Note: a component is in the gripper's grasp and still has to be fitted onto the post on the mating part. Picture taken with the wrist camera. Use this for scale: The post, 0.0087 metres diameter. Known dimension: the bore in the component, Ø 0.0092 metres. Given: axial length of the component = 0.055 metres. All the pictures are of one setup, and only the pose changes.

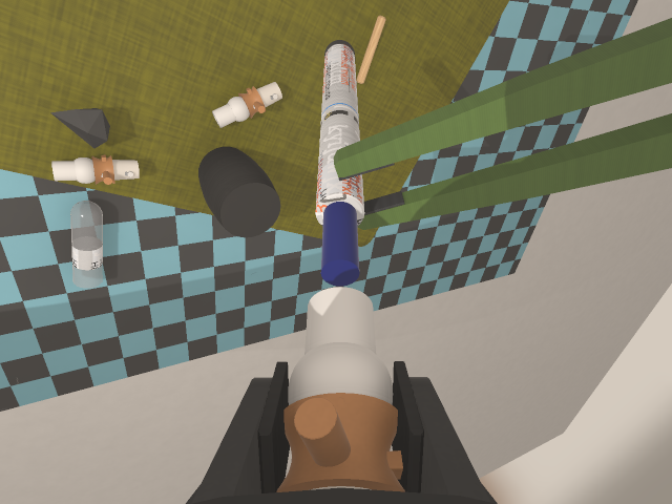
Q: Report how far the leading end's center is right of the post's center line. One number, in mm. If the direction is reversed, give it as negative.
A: 0
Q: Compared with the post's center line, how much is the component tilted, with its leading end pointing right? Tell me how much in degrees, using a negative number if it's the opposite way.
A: 0.0
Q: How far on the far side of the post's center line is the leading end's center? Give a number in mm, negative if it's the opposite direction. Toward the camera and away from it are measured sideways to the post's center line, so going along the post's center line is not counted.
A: 0
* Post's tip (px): (340, 273)
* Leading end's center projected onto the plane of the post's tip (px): (340, 273)
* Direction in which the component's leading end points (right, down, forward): [0.00, -0.71, 0.71]

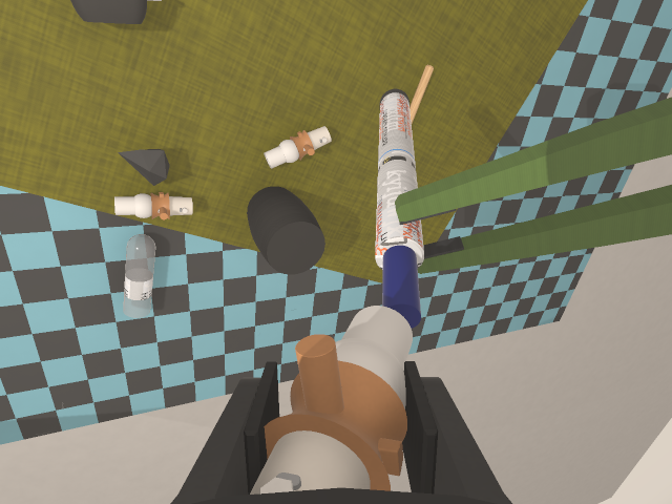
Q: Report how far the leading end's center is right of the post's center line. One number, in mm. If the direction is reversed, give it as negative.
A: -4
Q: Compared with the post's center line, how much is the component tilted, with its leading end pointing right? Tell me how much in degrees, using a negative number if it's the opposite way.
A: 12.8
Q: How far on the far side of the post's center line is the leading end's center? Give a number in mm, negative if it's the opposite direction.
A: 0
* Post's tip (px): (401, 317)
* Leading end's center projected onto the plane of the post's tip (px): (381, 318)
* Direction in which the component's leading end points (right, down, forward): [0.32, -0.40, 0.86]

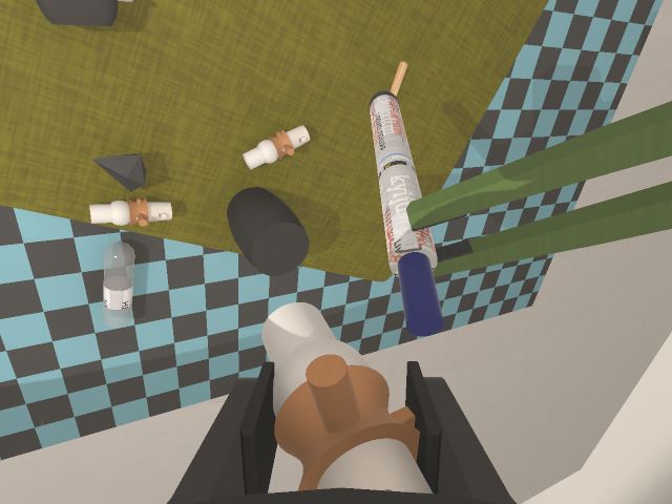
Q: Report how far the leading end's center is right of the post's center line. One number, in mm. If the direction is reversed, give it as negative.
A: -30
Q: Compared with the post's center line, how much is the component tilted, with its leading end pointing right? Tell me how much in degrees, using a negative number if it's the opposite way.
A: -22.3
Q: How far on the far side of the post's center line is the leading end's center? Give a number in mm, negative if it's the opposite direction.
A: -6
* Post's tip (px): (425, 324)
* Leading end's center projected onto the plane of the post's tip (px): (294, 312)
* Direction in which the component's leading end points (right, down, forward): [-0.37, -0.46, 0.81]

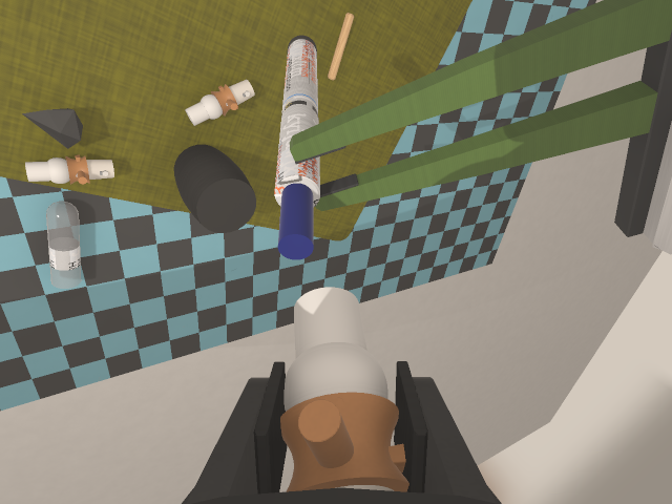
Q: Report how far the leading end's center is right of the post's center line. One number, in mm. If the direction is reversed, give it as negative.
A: 7
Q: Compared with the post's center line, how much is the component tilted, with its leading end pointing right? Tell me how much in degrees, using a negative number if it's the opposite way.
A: -3.3
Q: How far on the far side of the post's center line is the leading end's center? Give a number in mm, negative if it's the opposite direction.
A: -2
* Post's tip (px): (295, 247)
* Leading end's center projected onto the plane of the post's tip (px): (324, 241)
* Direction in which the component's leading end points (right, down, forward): [-0.11, -0.71, 0.70]

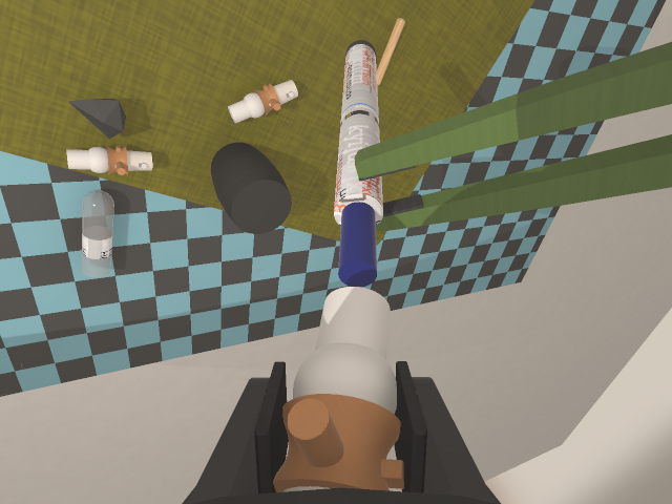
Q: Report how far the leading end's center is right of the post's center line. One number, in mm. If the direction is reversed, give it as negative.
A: 0
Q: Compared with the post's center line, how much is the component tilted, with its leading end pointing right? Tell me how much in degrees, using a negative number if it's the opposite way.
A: 5.6
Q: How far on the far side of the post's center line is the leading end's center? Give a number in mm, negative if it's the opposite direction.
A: 0
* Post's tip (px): (357, 274)
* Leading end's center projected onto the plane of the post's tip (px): (357, 274)
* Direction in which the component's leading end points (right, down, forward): [0.13, -0.72, 0.68]

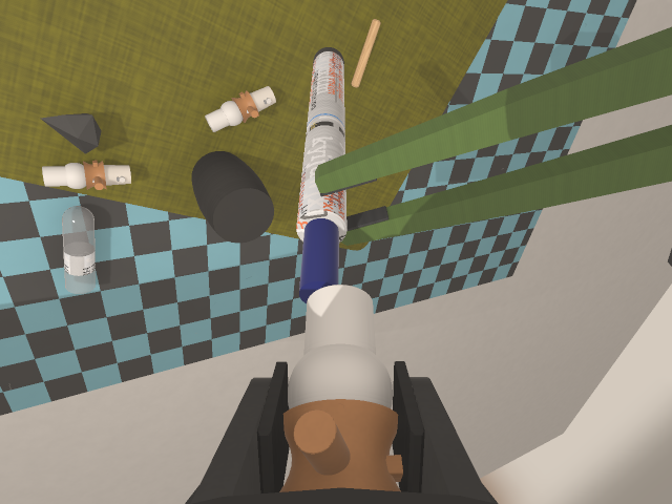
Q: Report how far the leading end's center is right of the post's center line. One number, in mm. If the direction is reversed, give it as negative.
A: 5
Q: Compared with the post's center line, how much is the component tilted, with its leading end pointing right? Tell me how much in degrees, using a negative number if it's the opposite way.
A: -0.2
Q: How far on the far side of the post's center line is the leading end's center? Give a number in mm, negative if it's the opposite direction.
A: -3
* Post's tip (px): (318, 294)
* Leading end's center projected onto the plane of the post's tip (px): (339, 287)
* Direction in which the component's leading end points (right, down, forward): [-0.01, -0.76, 0.66]

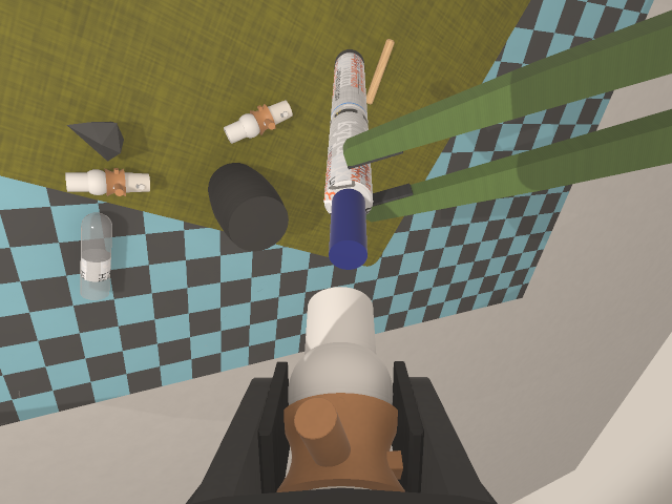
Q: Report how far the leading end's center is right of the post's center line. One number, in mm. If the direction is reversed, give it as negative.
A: -2
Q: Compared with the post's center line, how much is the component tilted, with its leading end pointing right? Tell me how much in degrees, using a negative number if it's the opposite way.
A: -1.2
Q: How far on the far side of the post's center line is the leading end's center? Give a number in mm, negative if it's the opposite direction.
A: 4
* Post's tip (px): (348, 255)
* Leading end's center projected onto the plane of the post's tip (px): (341, 269)
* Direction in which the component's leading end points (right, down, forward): [0.00, -0.71, 0.71]

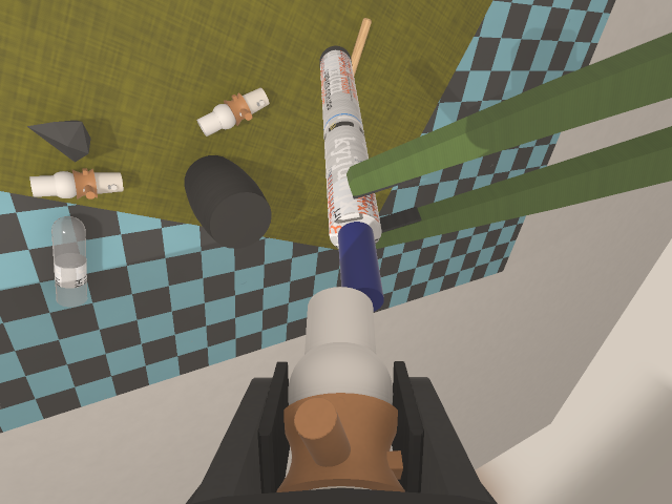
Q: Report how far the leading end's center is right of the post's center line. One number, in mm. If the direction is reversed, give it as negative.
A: -5
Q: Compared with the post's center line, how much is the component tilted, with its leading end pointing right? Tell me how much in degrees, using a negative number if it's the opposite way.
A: 2.9
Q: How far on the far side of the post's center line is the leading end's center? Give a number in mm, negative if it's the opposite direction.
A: 1
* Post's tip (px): (363, 301)
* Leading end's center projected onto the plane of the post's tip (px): (340, 305)
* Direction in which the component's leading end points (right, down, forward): [0.00, -0.71, 0.71]
